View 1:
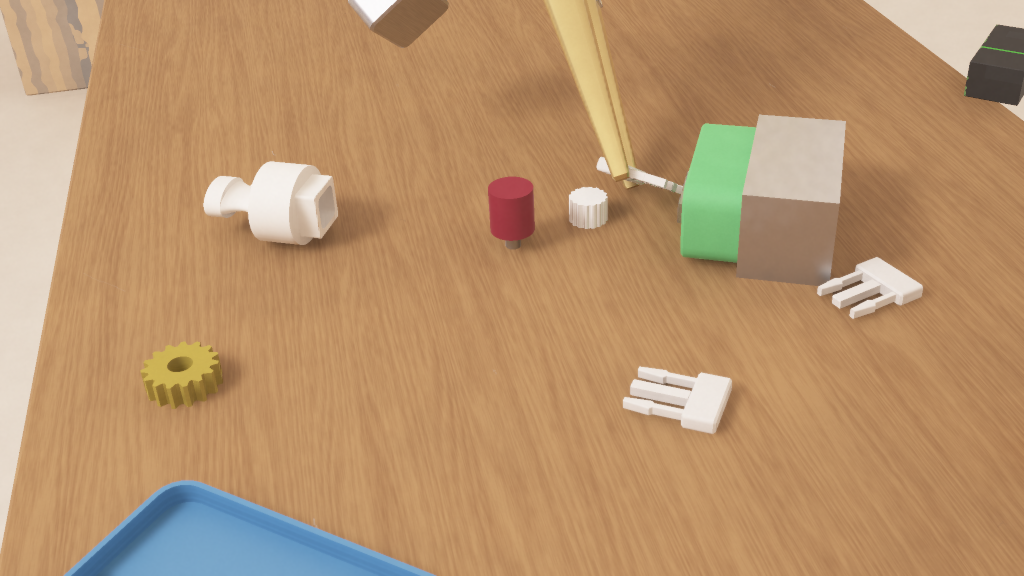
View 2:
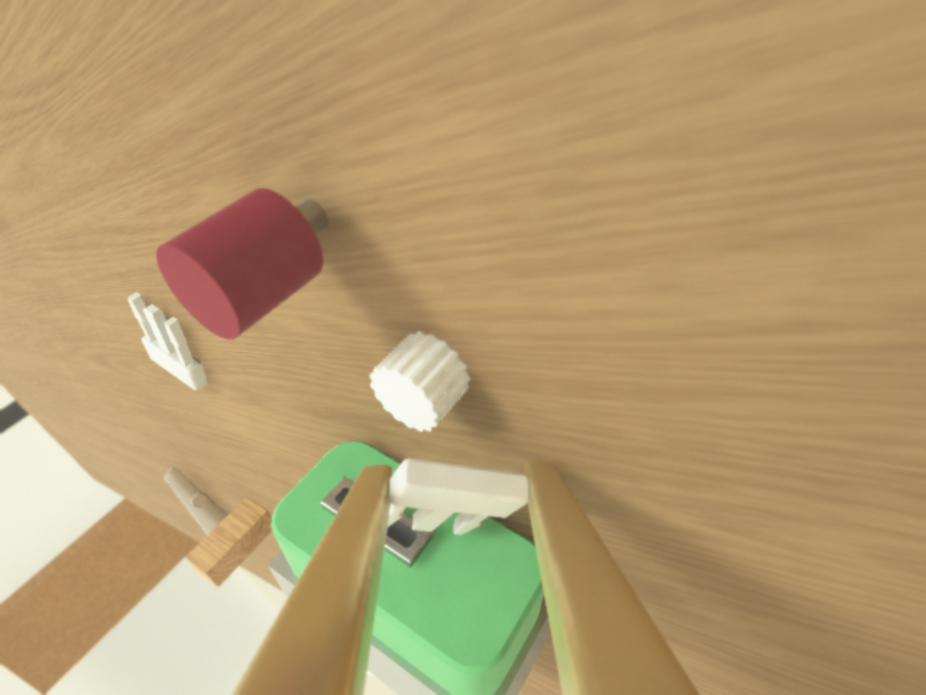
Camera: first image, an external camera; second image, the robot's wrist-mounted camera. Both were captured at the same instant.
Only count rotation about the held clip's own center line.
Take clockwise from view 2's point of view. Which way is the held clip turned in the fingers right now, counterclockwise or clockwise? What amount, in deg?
clockwise, 2.2°
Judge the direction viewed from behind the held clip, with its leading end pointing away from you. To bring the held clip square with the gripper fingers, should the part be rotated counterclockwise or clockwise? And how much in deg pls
counterclockwise, 2.2°
